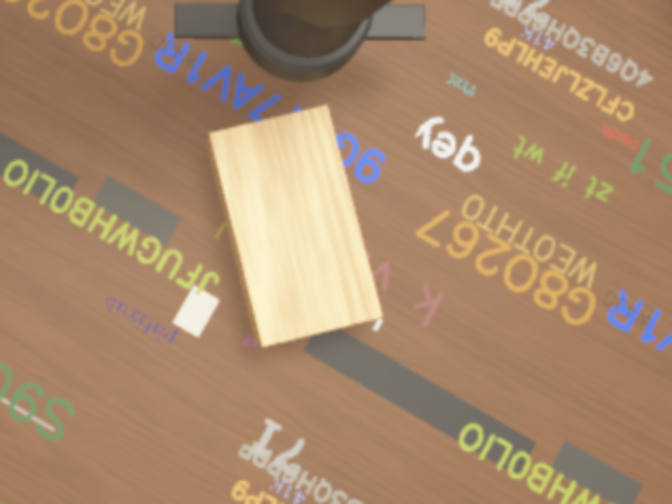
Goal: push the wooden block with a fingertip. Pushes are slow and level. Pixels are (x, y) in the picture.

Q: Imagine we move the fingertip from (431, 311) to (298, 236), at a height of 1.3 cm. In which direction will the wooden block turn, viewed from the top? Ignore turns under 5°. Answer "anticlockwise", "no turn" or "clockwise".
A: clockwise
